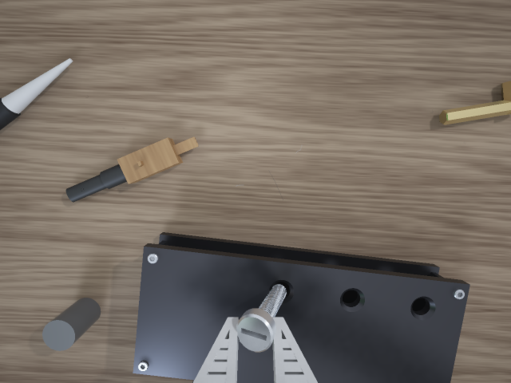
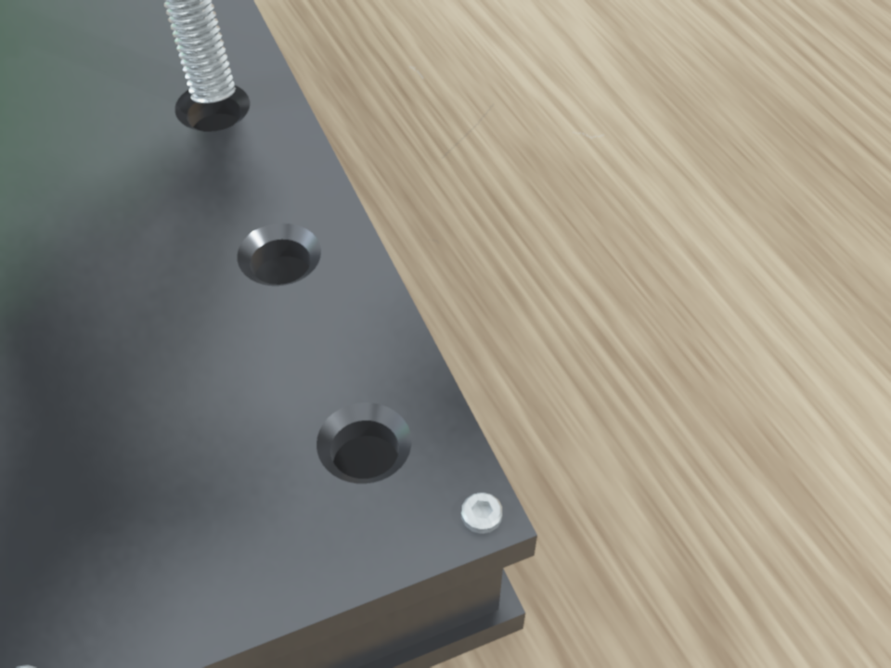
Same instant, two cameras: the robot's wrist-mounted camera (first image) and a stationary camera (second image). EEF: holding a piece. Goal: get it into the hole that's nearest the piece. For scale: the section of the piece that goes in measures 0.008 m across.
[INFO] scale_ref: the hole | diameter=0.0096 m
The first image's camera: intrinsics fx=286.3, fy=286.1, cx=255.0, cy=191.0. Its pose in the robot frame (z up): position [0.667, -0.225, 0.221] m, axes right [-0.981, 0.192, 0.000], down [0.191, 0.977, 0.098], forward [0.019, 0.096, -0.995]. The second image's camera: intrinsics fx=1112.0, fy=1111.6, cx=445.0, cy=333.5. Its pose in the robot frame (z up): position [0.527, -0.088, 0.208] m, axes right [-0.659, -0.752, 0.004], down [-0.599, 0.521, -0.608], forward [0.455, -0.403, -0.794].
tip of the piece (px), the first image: (279, 291)
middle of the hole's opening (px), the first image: (281, 291)
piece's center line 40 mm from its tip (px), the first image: (254, 332)
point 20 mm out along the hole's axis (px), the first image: (285, 311)
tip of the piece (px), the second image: (213, 94)
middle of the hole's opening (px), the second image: (212, 106)
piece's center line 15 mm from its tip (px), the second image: (190, 11)
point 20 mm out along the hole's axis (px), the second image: (192, 10)
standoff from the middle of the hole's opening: 1.3 mm
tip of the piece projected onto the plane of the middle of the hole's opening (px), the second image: (215, 99)
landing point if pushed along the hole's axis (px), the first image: (279, 290)

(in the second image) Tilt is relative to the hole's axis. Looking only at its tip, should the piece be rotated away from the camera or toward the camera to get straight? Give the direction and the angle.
Away from the camera, 18°

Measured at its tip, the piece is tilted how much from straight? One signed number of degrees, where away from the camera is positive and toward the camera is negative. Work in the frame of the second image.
-18°

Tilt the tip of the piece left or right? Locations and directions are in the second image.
Left

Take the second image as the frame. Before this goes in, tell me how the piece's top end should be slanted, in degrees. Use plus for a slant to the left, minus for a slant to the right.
-4°

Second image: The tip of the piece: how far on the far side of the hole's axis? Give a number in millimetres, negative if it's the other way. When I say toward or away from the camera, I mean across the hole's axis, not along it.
1.5

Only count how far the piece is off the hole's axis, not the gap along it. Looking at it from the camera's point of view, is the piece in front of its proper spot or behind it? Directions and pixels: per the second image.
behind
